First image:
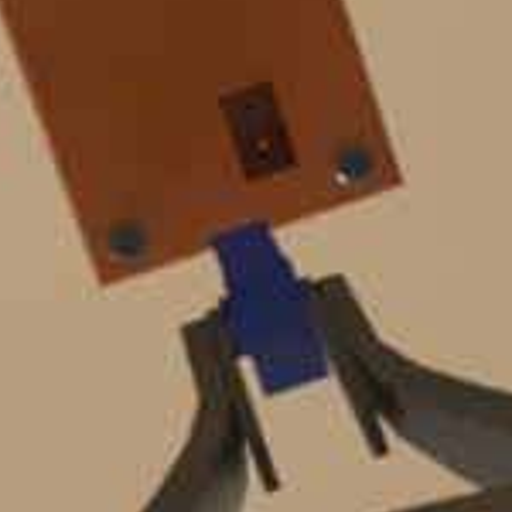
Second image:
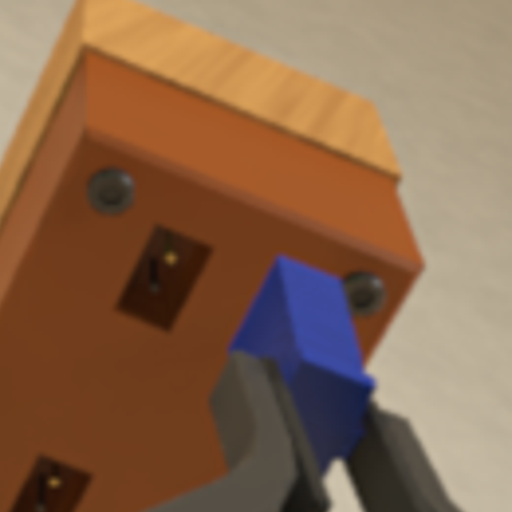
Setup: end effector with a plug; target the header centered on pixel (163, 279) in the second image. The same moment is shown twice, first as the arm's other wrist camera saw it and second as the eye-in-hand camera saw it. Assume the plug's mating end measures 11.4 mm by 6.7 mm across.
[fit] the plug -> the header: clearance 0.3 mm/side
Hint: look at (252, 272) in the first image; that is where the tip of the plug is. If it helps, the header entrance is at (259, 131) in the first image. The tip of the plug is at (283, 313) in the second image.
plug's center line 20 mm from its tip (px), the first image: (274, 322)
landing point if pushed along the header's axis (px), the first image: (232, 228)
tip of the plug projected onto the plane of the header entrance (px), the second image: (264, 222)
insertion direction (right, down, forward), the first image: [0.04, -0.17, 0.98]
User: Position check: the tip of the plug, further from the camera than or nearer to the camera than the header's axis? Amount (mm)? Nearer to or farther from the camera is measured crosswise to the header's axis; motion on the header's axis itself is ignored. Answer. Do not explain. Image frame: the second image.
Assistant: nearer, 5.4 mm
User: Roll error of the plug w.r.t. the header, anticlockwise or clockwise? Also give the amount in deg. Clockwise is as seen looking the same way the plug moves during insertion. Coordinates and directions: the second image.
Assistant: anticlockwise, 1 deg
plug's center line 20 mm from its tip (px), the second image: (304, 416)
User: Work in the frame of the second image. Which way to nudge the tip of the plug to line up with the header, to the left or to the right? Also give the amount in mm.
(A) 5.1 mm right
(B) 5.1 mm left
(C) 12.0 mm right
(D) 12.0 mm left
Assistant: D
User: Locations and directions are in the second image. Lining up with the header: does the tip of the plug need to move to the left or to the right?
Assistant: left
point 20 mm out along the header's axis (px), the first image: (279, 161)
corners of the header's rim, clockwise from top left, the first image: (217, 97), (271, 78), (300, 165), (247, 183)
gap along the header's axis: 21.7 mm
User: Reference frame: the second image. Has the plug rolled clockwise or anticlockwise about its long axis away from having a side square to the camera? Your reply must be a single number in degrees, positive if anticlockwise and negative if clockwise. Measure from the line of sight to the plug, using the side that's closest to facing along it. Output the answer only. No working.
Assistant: -36
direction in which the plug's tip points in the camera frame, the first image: [0.04, -0.17, 0.98]
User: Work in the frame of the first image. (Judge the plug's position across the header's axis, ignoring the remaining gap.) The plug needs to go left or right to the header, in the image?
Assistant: Right
